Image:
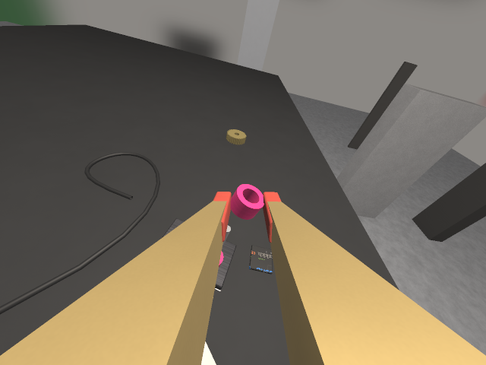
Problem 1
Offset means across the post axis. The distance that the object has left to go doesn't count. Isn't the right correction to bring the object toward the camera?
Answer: No

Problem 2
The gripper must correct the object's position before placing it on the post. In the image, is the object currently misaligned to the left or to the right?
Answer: To the right

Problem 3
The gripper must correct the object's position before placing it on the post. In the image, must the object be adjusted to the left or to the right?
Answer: To the left

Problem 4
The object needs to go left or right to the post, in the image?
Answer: Left

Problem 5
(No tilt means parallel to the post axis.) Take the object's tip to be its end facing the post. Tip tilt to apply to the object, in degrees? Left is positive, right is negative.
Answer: -6.5°

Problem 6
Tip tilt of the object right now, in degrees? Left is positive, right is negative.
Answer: +6.5°
